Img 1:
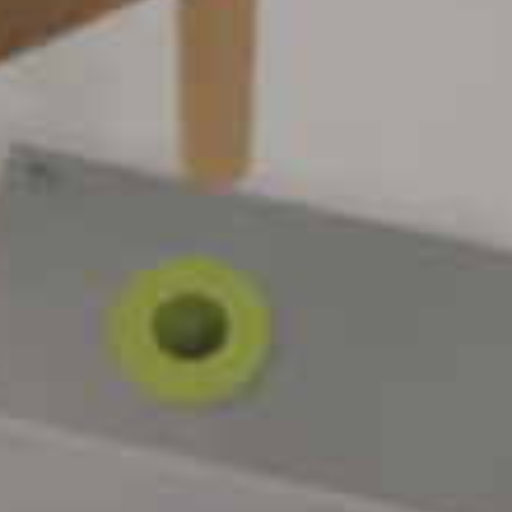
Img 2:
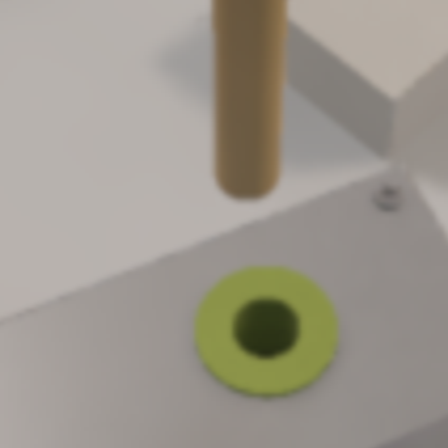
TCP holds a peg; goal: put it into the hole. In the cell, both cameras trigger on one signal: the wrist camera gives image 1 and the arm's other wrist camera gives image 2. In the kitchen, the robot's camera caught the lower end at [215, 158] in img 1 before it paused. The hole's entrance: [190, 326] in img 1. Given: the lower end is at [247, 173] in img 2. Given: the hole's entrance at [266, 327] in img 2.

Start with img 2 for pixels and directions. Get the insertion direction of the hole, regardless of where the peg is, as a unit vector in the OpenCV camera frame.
[-0.01, 0.59, 0.80]
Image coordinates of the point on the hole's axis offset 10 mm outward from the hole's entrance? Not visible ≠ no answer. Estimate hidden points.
[267, 292]
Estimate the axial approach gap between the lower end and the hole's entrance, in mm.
40.9
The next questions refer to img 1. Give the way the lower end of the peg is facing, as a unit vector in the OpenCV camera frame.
[-0.01, 0.59, 0.80]
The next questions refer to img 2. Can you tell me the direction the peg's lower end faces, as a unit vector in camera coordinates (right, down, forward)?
[-0.01, 0.59, 0.80]
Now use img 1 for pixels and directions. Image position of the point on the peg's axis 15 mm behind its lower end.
[215, 78]
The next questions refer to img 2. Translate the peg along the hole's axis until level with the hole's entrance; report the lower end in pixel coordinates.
[244, 334]
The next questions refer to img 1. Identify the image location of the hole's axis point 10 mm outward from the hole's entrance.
[189, 288]
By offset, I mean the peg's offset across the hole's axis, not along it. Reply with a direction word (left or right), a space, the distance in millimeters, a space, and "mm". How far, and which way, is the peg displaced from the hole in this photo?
right 3.0 mm
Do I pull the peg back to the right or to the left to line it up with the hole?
left
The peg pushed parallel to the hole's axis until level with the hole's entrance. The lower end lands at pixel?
[214, 334]
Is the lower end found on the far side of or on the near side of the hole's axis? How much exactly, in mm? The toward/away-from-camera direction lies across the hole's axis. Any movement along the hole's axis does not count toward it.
1.2 mm to the near side
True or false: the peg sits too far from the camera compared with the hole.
False
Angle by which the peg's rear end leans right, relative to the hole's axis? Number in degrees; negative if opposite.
0
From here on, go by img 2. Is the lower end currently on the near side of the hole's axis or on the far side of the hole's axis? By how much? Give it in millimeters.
1.1 mm to the near side
